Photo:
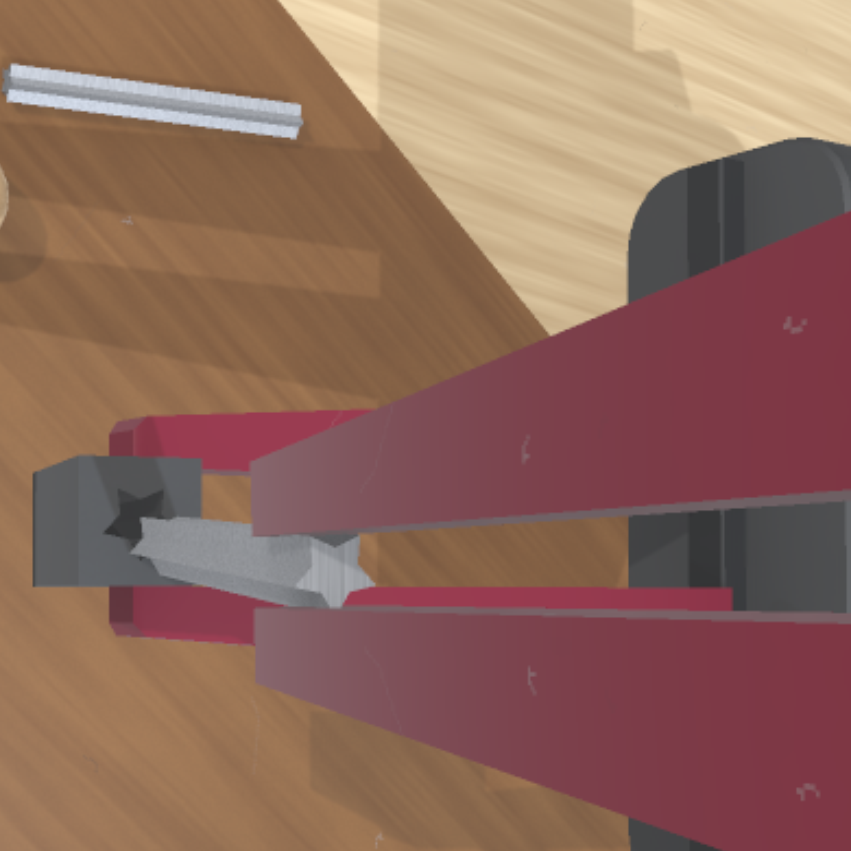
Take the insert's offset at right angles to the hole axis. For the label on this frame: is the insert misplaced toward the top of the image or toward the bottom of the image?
Bottom
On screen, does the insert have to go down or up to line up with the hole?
Up
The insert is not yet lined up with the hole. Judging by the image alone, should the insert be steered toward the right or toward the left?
Toward the left
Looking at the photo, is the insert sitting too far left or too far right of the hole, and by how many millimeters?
Too far right, 2.4 mm
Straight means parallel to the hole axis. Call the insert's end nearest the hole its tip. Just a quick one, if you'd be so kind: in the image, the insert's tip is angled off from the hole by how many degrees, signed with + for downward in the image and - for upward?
-4°
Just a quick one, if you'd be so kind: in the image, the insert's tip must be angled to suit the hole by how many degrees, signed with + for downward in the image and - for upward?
+4°
